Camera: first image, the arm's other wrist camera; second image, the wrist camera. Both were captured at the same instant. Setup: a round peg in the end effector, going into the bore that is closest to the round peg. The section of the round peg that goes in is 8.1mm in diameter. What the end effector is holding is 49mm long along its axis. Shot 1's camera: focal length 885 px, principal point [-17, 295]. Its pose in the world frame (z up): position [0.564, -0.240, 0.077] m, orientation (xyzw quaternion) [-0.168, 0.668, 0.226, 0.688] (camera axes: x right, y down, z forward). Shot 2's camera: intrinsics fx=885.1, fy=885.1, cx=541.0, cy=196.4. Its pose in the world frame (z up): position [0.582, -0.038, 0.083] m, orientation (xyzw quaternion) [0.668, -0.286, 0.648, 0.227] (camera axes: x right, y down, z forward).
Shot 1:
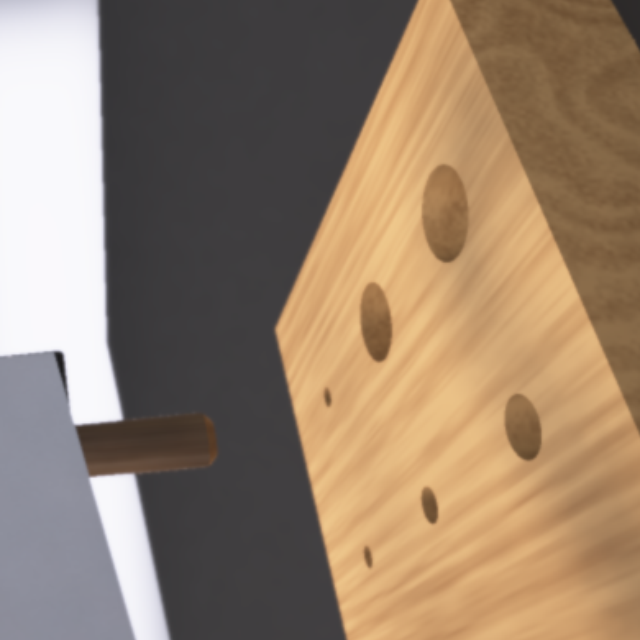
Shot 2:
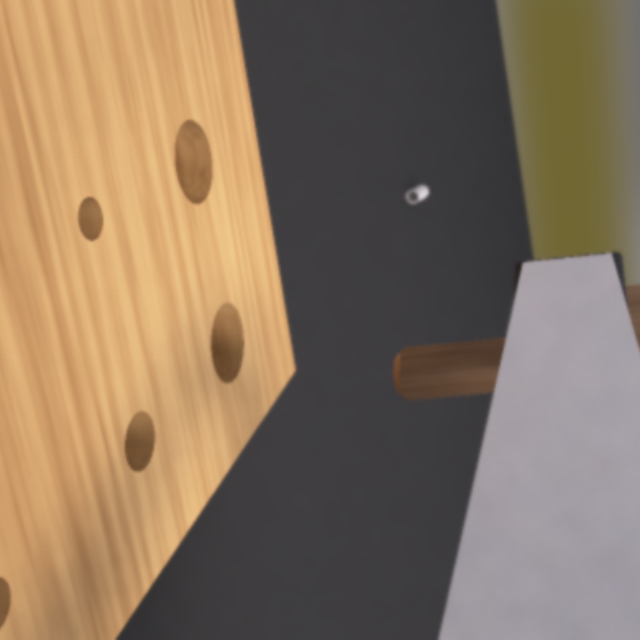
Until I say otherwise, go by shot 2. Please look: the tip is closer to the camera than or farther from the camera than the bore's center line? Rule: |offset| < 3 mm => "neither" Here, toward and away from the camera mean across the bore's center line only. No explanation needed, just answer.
neither

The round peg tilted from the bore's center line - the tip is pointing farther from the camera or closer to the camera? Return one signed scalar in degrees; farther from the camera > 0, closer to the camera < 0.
+2

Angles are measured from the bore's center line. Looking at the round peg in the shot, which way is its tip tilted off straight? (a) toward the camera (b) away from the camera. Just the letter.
b

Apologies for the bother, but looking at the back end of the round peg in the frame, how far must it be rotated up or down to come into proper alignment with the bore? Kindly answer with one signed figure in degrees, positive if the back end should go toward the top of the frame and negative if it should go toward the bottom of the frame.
-2°

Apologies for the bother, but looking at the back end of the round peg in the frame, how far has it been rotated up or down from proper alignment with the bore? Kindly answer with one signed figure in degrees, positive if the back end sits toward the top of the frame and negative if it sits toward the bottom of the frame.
+2°
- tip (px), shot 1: [213, 438]
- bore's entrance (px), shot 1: [522, 427]
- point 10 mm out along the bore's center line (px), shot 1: [448, 431]
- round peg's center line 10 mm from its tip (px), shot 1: [146, 444]
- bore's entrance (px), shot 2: [140, 441]
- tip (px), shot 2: [398, 374]
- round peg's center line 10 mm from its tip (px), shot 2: [461, 368]
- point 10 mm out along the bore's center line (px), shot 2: [203, 438]
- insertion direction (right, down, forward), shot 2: [-1.00, 0.07, 0.06]
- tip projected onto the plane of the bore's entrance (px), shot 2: [142, 389]
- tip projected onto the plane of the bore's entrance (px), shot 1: [492, 421]

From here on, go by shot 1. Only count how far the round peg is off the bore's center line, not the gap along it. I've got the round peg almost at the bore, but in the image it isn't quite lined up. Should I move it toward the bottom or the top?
bottom

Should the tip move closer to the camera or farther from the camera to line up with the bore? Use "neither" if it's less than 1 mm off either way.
closer

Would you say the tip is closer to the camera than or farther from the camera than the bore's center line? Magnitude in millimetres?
7.9 mm farther
